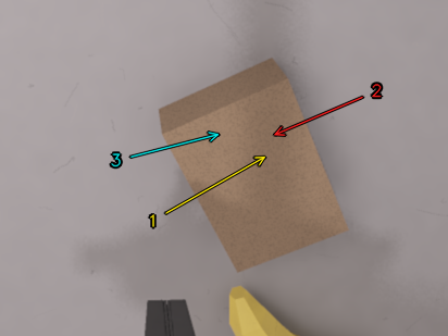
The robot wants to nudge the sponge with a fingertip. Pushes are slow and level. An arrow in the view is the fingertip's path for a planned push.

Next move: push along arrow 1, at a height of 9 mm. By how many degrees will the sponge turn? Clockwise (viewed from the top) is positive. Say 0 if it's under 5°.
0
